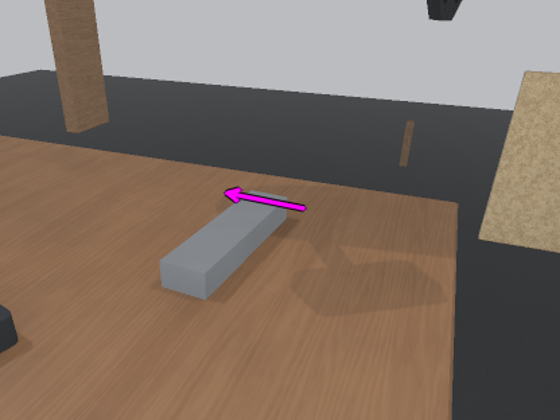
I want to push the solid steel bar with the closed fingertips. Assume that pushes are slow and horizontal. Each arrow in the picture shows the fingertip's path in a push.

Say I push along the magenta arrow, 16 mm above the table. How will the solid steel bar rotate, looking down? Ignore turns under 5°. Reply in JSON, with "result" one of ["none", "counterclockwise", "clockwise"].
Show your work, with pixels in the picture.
The push goes from [303, 208] to [227, 193].
In the picture, it goes mostly left.
The center of mass is at [232, 236]. Projected to the push's height, it's at [232, 230].
The push's line passes above the center of mass.
Pushing left, above the center of mass, turns it counterclockwise.
Answer: {"result": "counterclockwise"}
